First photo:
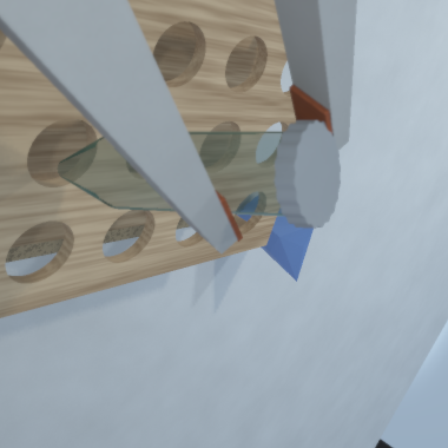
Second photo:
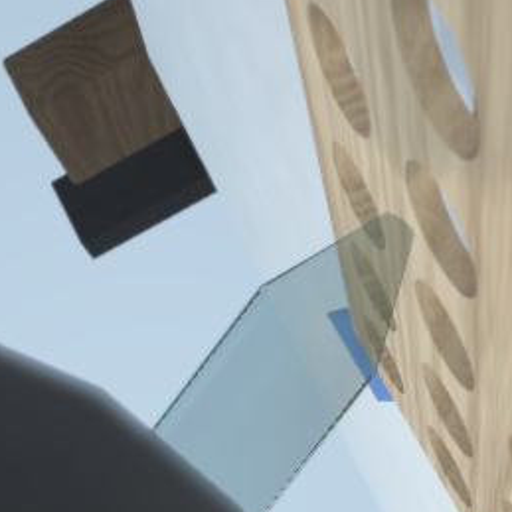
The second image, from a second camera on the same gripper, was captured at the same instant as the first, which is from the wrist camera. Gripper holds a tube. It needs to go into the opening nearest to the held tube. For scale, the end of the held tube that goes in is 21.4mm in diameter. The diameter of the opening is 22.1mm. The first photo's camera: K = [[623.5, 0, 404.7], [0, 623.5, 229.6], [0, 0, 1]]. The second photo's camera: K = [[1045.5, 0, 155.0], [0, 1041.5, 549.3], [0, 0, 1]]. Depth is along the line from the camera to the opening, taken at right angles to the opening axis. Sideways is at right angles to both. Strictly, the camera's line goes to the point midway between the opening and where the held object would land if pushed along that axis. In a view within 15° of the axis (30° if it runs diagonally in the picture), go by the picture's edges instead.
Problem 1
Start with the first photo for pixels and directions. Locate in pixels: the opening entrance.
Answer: (64,153)

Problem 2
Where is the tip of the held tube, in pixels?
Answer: (65,169)

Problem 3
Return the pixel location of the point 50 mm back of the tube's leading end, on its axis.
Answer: (215,172)

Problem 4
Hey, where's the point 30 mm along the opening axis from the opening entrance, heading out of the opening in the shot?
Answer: (135,200)

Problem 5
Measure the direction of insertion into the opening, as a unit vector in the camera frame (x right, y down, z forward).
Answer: [-0.83, -0.47, 0.30]

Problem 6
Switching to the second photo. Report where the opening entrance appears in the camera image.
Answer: (440,230)

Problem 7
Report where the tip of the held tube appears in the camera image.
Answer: (399,224)

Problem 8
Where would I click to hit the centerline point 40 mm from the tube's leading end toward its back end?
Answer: (231,443)

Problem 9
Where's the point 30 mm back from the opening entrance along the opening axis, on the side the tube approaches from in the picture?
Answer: (256,327)

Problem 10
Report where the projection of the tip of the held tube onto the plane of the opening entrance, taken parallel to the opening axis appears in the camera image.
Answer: (431,207)

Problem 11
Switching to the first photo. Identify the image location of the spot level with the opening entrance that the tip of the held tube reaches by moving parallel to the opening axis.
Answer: (53,161)

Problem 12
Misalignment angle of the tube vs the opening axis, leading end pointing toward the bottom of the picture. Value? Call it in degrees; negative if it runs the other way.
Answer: 25

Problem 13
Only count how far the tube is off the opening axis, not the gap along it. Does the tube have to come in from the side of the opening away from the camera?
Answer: No

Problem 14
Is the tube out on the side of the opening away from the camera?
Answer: No

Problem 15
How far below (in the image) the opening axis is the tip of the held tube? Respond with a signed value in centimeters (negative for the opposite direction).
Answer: 0.35

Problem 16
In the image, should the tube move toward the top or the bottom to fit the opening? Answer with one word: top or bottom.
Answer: top
